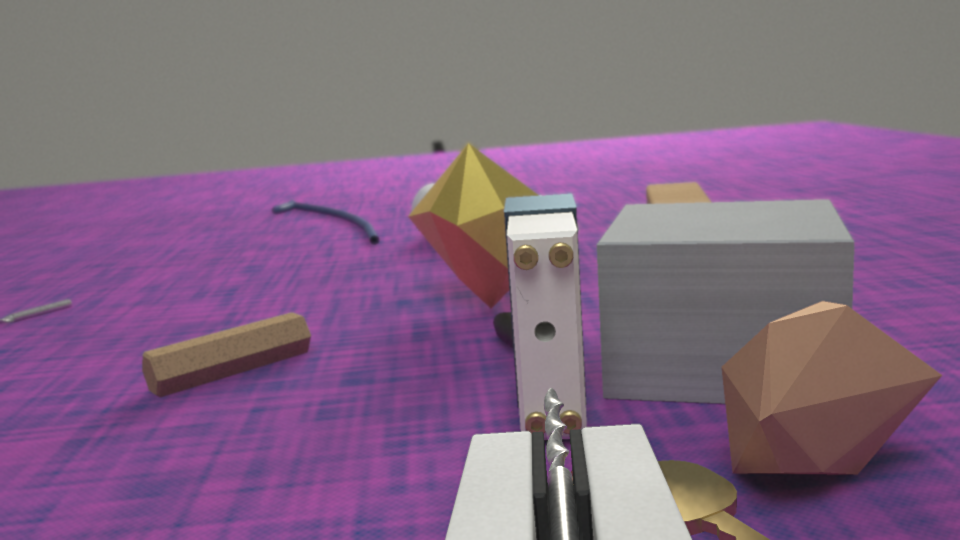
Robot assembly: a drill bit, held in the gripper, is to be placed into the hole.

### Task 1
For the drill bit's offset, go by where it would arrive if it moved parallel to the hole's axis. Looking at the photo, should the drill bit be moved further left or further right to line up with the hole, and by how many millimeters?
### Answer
Further left, 0.8 mm
